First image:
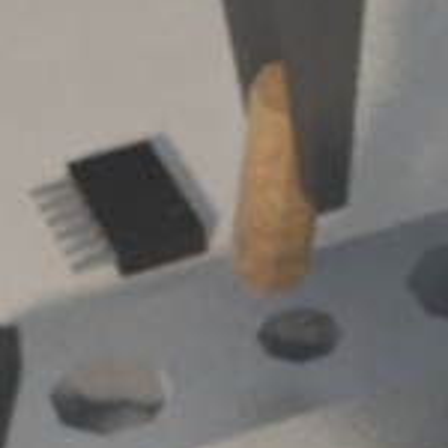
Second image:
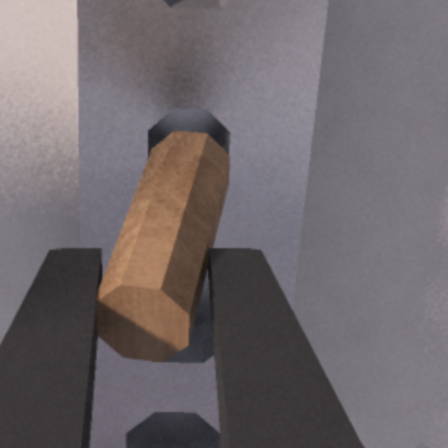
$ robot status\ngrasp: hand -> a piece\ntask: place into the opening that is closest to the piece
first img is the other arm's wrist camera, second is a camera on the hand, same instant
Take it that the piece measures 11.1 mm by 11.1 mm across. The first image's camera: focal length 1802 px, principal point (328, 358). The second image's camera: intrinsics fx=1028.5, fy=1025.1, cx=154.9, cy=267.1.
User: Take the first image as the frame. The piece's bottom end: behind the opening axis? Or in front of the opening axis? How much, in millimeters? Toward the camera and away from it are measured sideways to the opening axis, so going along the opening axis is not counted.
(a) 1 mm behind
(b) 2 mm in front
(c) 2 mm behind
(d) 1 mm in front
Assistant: b
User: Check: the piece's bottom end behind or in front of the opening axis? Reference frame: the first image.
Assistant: in front
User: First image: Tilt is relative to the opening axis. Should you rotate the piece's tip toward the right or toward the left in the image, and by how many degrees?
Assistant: Toward the right, 10°
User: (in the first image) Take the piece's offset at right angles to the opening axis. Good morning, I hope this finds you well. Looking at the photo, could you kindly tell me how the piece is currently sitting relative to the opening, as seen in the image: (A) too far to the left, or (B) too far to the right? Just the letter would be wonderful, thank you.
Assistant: A
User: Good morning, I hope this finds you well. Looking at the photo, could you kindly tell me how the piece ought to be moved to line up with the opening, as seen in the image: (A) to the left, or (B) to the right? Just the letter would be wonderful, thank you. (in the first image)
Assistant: B
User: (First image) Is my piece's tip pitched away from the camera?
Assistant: Yes.
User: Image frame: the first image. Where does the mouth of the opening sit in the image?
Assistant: (299, 334)
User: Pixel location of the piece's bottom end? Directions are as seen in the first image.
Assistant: (268, 265)
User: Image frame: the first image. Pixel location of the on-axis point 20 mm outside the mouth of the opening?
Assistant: (291, 234)
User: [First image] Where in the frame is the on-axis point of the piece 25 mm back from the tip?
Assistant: (287, 143)
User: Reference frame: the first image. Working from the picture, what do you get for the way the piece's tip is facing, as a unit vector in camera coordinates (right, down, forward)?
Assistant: [-0.13, 0.65, 0.75]
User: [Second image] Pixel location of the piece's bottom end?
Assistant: (190, 166)
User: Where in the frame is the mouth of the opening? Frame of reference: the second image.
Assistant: (188, 146)
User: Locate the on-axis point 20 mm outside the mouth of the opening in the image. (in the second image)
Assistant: (192, 206)
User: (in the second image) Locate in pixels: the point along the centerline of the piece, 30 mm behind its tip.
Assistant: (149, 297)
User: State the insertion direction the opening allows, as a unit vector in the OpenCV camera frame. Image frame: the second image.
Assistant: [0.00, -0.52, 0.86]
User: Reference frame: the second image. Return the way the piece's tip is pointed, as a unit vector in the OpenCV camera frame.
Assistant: [0.19, -0.60, 0.78]
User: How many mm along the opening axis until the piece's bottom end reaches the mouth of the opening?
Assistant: 16 mm
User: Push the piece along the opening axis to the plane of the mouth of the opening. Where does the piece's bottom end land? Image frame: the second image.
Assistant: (187, 122)
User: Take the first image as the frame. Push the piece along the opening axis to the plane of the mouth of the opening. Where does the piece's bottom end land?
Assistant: (275, 343)
